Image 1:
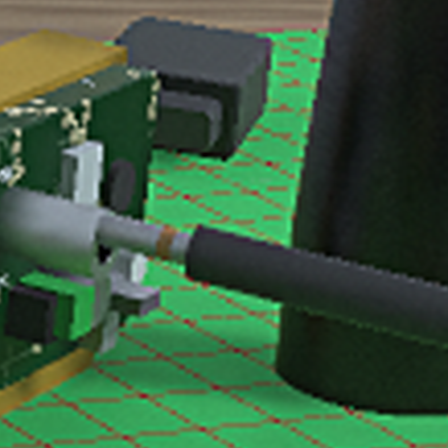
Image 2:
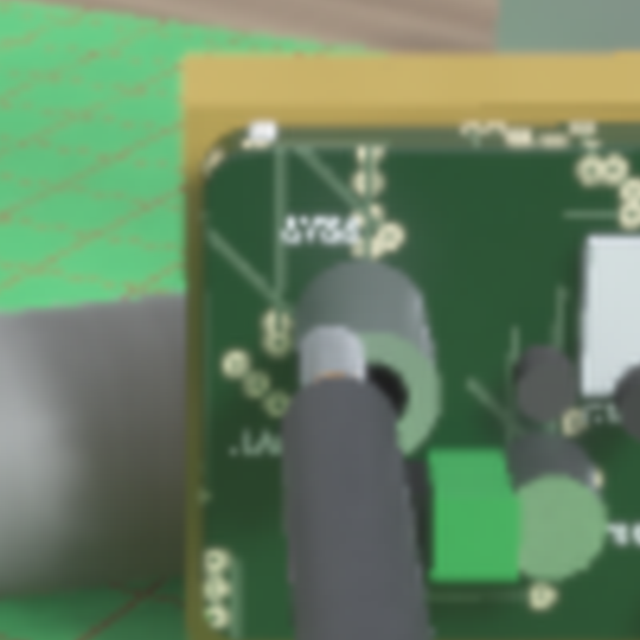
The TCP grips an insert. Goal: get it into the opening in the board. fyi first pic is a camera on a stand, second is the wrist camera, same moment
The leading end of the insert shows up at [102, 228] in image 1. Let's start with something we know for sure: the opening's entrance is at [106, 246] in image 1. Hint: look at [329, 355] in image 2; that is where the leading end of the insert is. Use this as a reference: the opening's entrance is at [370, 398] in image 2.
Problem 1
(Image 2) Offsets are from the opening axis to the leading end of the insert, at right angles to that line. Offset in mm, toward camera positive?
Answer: 3 mm

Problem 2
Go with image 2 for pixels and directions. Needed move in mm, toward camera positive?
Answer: -3 mm

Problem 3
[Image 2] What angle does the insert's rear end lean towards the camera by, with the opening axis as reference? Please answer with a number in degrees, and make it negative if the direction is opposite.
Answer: 0

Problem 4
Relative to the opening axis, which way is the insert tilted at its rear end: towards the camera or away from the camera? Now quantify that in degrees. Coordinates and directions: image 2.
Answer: 0°

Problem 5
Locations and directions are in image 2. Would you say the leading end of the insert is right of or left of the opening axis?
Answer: left
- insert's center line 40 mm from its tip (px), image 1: [408, 307]
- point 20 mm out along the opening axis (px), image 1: [255, 285]
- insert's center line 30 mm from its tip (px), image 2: [352, 553]
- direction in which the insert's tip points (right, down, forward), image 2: [0.00, -0.54, 0.84]
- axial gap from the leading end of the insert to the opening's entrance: 0 mm
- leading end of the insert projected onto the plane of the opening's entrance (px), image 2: [329, 353]
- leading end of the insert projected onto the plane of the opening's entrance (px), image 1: [99, 227]
